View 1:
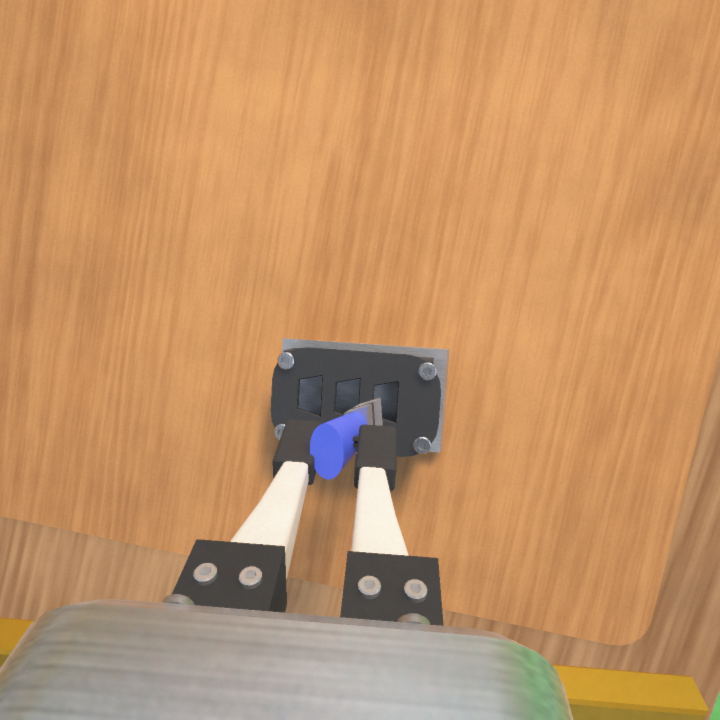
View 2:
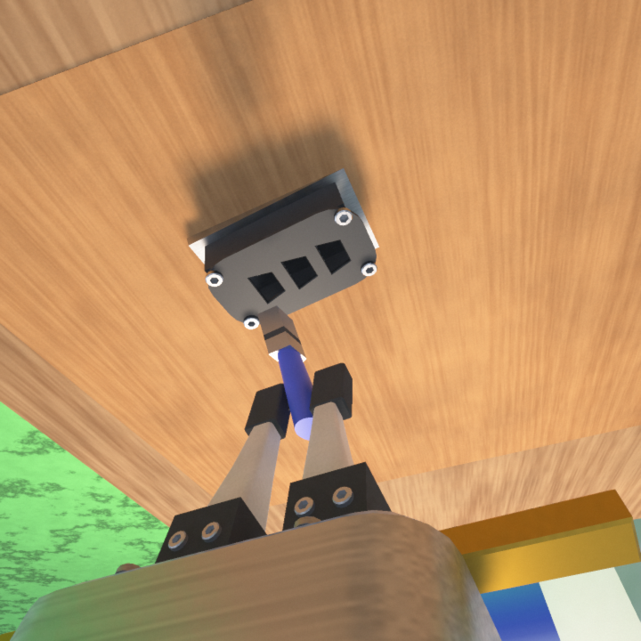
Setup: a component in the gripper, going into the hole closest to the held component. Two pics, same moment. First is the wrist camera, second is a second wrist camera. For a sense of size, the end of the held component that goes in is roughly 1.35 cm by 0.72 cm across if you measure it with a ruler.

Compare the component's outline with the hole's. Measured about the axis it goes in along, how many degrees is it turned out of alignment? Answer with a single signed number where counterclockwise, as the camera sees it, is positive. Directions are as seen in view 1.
+8 degrees
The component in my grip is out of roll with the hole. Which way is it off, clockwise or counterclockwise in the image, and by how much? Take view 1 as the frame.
Counterclockwise, by 8°.
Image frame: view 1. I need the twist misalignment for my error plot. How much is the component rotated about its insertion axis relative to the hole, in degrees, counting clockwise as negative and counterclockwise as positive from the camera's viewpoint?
8°
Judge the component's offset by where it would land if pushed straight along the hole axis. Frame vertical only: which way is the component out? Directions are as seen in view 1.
Toward the bottom
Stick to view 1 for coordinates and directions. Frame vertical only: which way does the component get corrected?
Toward the top
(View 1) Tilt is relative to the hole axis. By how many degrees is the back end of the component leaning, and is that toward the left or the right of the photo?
6°, toward the left.
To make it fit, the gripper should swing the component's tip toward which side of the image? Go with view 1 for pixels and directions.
Left
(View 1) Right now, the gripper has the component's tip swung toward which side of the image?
Right
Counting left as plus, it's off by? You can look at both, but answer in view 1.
2 mm
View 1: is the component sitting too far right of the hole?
no
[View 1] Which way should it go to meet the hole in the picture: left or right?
Right
